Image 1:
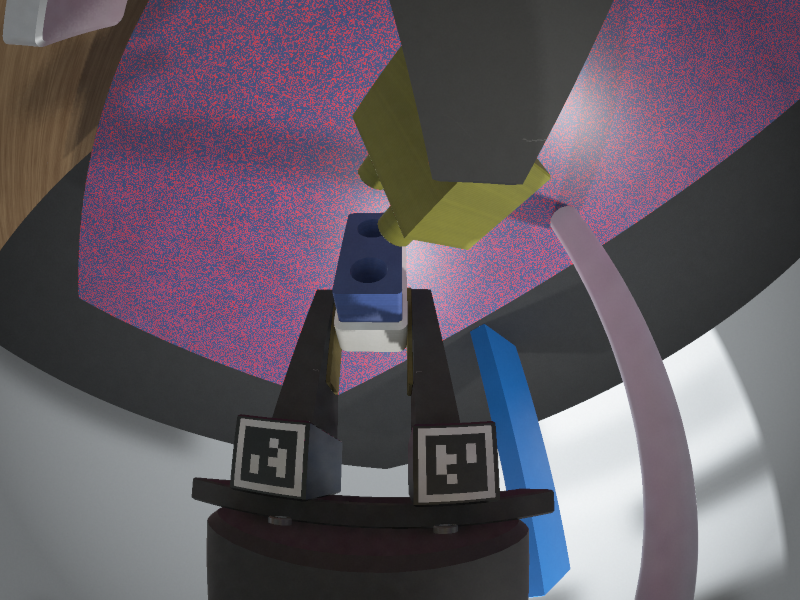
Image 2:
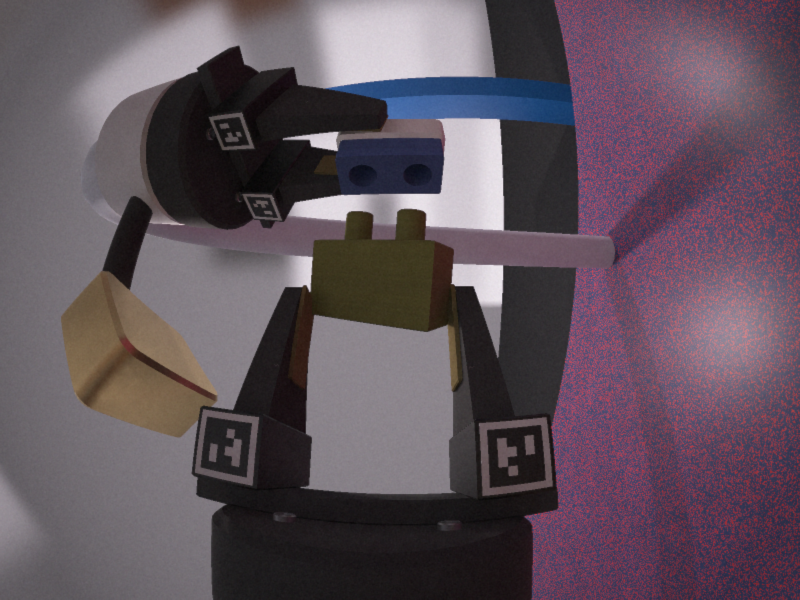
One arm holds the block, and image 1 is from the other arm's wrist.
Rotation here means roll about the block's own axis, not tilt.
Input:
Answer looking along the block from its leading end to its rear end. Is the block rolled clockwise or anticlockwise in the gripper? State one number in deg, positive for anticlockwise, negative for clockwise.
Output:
-25
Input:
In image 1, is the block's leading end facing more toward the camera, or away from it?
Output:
away
